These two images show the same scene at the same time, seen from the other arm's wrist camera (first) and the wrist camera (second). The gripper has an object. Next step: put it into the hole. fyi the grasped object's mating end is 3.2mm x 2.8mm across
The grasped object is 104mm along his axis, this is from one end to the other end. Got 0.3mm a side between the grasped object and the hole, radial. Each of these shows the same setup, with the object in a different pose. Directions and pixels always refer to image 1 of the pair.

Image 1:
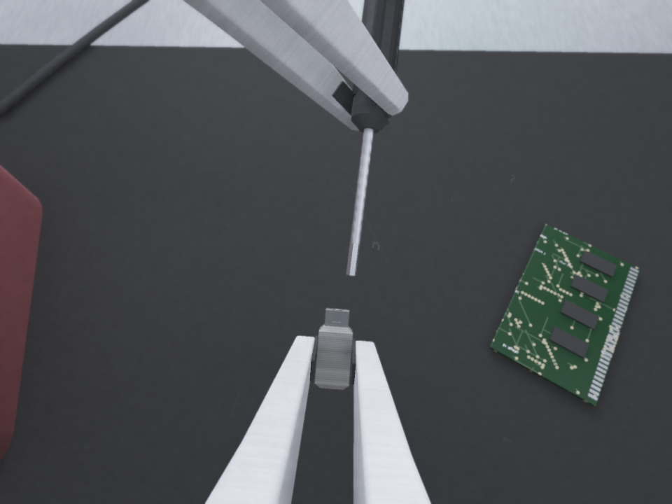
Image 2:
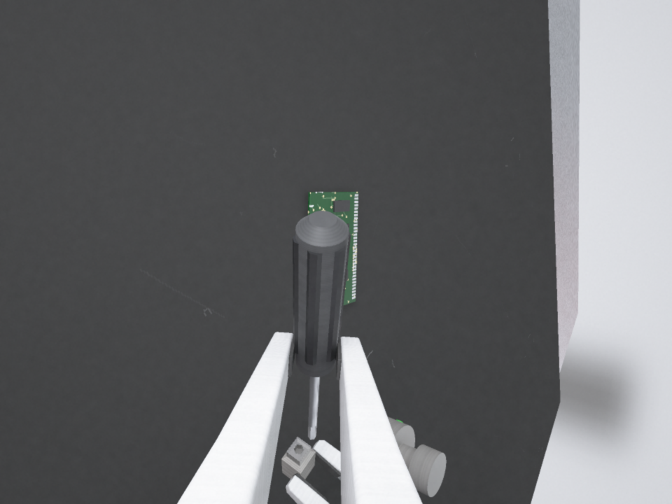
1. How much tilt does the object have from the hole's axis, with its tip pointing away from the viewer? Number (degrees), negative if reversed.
-2

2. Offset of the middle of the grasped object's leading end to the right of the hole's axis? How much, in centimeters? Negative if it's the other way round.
0.34
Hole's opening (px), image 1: [337, 310]
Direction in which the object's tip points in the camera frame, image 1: [-0.12, 0.99, -0.09]
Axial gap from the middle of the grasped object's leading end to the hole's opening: 1.13 cm

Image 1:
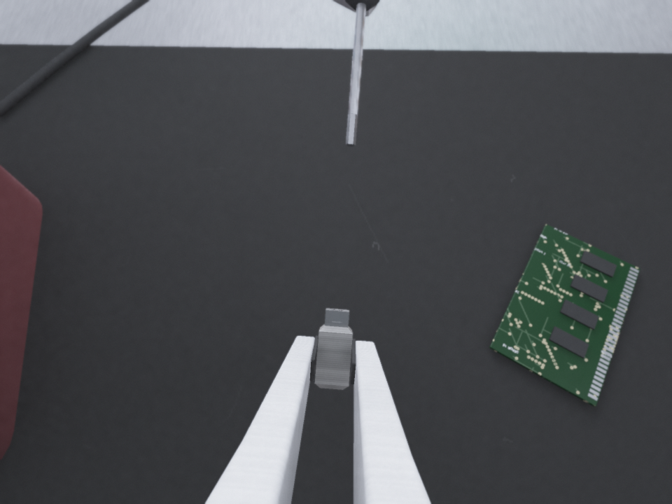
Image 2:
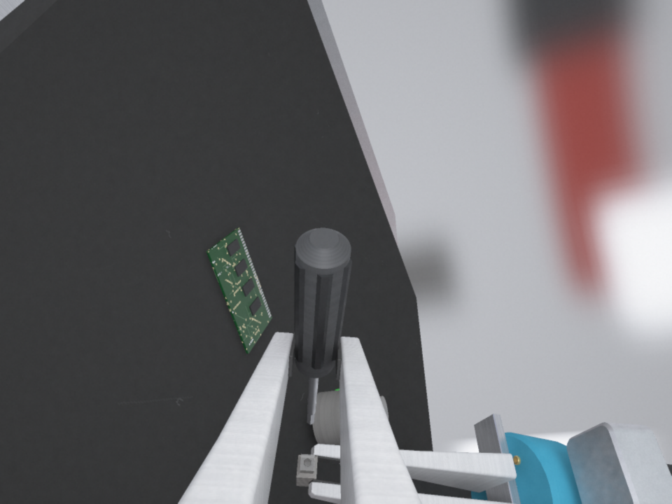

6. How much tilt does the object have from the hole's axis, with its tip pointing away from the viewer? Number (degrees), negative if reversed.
0

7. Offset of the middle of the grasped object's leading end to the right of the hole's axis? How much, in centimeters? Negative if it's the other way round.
0.00
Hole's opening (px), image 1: [337, 310]
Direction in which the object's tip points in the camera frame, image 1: [-0.08, 1.00, -0.05]
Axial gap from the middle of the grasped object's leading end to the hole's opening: 5.36 cm

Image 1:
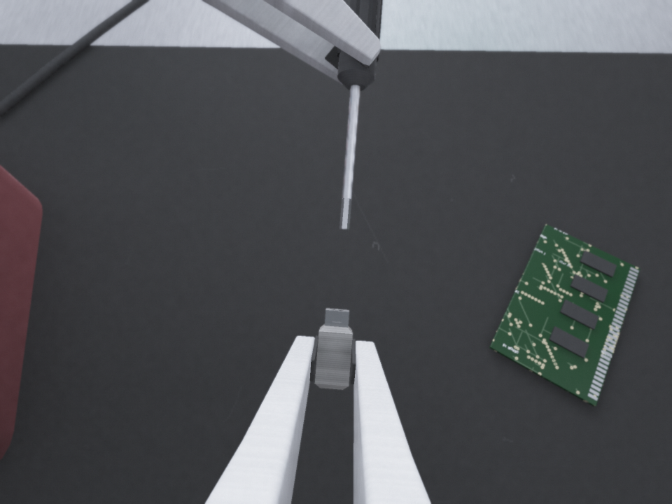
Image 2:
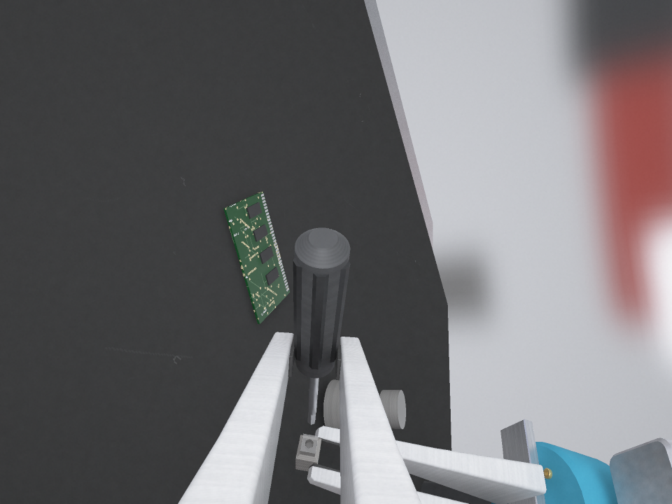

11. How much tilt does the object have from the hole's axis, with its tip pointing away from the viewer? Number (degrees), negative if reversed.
0

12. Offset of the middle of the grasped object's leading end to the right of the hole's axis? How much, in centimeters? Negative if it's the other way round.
0.01
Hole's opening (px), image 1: [337, 310]
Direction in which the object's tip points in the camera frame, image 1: [-0.08, 1.00, -0.06]
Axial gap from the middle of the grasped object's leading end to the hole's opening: 2.59 cm

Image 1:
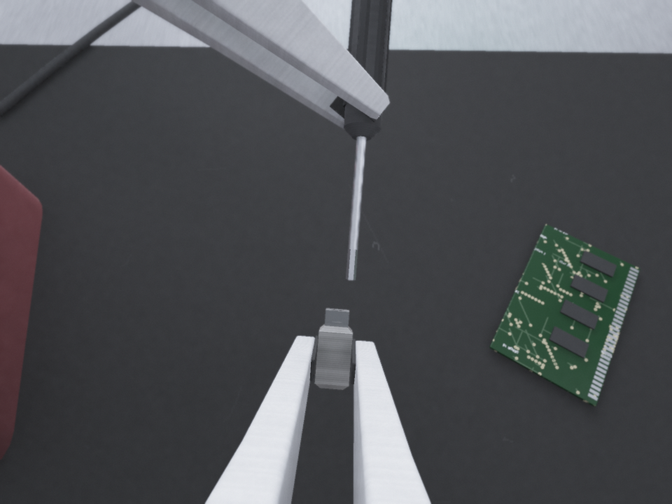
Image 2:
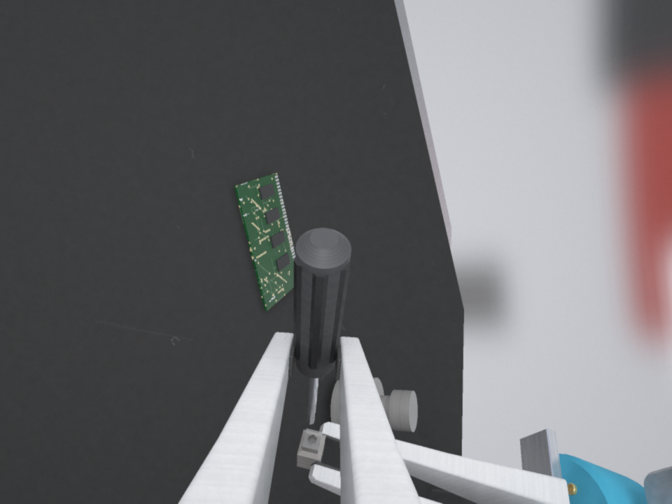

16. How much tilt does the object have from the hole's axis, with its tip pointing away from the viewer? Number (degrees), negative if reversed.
0

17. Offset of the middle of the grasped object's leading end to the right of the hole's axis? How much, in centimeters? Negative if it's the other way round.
0.34
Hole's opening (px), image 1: [337, 310]
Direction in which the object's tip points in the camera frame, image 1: [-0.08, 1.00, -0.05]
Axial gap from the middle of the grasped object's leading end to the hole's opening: 0.97 cm

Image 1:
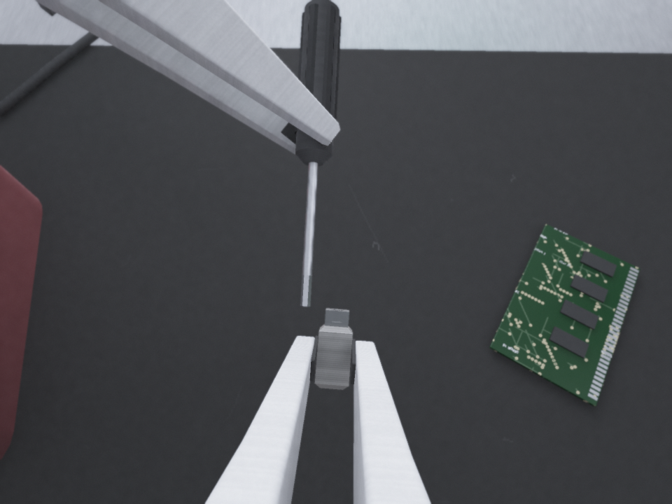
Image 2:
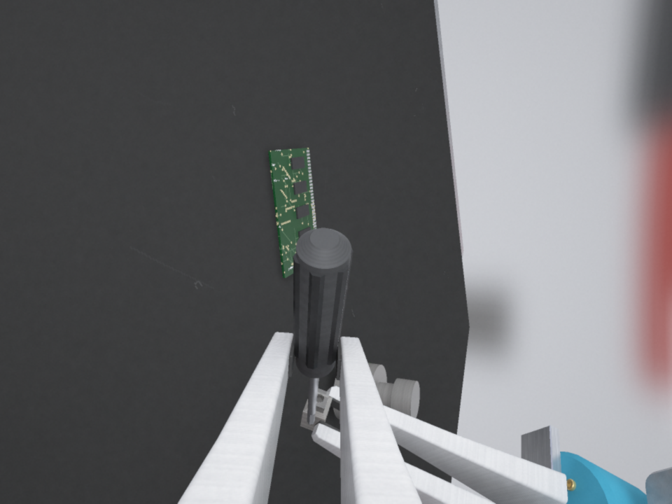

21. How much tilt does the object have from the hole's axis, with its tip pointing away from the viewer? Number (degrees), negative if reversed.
-3

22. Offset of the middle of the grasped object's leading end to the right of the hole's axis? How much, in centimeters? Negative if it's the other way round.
-1.04
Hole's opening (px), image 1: [337, 310]
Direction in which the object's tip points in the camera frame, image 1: [-0.05, 0.99, -0.11]
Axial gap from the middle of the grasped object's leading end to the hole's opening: 0.02 cm

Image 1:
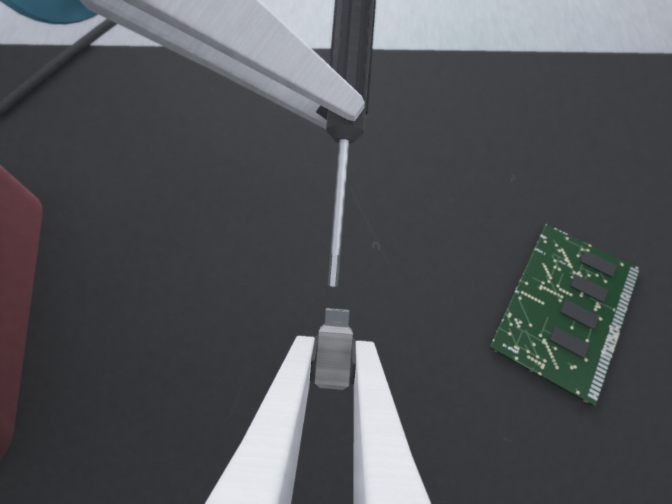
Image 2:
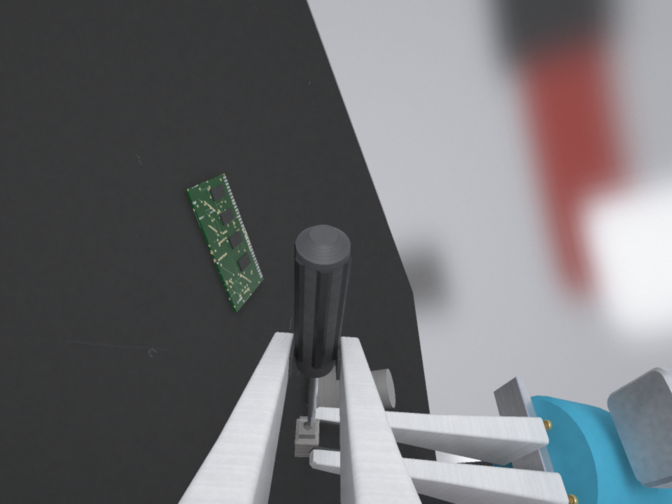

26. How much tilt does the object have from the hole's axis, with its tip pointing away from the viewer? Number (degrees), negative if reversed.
0

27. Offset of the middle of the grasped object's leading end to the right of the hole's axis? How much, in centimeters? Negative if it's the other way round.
-0.21
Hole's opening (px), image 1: [337, 310]
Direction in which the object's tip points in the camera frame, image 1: [-0.08, 1.00, -0.06]
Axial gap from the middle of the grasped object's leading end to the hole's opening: 0.74 cm
